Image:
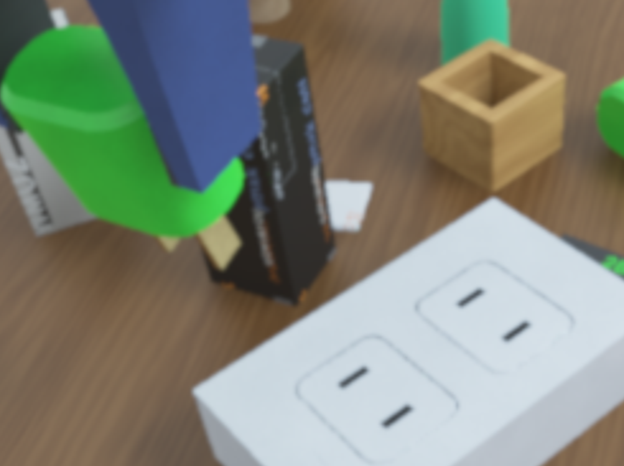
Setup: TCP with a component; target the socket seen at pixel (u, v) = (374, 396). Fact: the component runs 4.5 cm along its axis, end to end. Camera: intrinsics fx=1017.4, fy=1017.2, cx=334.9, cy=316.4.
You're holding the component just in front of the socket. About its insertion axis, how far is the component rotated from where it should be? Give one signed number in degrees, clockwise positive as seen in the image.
-20°
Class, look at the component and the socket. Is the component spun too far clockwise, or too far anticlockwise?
anticlockwise
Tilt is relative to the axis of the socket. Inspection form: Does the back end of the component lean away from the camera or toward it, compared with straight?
The back end leans 6° toward the camera.
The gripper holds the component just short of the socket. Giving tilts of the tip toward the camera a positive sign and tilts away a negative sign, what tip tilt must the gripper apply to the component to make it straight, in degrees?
+6°
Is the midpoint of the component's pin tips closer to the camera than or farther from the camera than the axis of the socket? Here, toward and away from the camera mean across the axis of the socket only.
Farther
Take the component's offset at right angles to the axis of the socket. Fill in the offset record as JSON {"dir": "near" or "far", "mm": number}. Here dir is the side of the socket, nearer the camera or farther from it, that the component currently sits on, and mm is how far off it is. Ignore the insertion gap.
{"dir": "far", "mm": 25}
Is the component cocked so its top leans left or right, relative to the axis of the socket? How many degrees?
Left, 12°
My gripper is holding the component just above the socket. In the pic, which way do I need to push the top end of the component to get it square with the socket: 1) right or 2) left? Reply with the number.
1
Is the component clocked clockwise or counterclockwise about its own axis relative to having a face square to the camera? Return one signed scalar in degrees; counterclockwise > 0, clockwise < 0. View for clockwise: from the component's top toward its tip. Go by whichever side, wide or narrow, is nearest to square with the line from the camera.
30
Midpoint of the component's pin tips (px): (202, 248)
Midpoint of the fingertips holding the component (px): (123, 131)
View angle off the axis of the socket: 40°
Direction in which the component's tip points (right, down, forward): [0.30, 0.55, 0.78]
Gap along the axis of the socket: 22 mm
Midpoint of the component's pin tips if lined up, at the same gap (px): (363, 312)
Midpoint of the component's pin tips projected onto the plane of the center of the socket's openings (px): (226, 330)
